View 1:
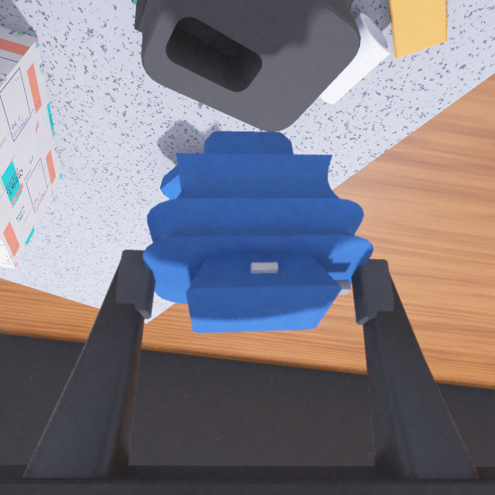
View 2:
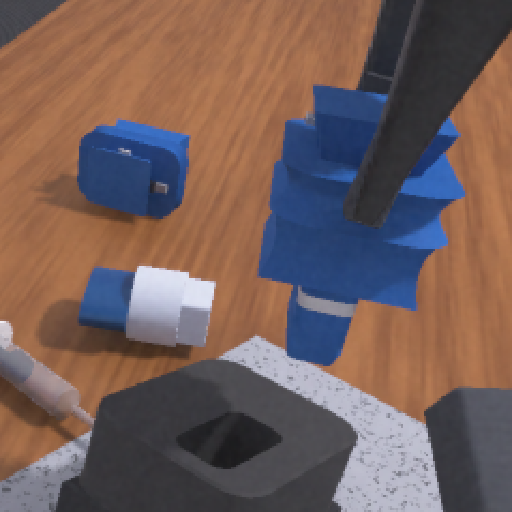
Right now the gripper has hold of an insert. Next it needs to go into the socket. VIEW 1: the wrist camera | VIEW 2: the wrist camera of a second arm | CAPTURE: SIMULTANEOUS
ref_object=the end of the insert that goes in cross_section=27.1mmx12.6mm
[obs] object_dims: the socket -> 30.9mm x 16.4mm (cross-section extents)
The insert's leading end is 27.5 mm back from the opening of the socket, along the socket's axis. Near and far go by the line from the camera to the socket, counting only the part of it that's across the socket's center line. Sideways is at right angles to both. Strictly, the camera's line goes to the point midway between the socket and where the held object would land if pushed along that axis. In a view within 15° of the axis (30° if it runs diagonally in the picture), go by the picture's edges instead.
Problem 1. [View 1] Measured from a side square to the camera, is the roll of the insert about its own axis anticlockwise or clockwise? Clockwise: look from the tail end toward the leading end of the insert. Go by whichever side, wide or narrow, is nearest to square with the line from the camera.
Clockwise

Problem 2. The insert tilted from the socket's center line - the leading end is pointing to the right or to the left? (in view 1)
Right

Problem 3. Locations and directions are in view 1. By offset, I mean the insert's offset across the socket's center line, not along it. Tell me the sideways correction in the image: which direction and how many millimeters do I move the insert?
Left, 7.0 mm

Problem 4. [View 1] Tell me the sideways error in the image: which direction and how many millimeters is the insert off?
Right, 7.0 mm

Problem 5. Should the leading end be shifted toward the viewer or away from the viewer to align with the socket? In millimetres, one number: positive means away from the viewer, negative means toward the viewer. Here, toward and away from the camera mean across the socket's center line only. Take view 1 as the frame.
-12.1

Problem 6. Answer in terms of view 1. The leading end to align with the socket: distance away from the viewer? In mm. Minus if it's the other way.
-12.1

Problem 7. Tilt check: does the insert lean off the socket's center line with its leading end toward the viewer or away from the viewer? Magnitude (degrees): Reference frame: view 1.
3 degrees away

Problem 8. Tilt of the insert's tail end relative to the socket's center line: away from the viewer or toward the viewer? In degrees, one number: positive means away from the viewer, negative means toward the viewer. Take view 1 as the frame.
-3

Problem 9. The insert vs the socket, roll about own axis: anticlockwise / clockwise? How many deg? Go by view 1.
30 degrees anticlockwise

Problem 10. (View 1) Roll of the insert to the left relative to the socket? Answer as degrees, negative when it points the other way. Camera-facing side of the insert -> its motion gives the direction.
30

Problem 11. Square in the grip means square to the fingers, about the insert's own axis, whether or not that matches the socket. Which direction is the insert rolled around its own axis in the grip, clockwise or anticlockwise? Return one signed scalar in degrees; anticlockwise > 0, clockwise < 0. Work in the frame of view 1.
0
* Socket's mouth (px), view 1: (215, 58)
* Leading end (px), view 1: (246, 144)
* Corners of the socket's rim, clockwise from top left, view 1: (182, 10), (267, 59), (241, 96), (160, 56)
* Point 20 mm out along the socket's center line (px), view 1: (219, 100)
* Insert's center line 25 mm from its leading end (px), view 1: (251, 206)
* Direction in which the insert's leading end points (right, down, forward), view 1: [-0.06, -0.85, 0.52]
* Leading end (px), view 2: (309, 341)
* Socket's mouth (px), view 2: (230, 438)
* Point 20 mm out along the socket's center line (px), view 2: (253, 369)
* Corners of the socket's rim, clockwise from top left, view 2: (168, 439), (236, 408), (289, 438), (223, 473)
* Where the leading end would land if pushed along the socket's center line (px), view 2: (275, 435)
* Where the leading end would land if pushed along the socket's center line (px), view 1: (239, 87)

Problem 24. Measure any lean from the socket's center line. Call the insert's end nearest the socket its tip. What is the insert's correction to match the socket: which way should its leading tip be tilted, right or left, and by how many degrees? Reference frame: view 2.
Left, 2 degrees
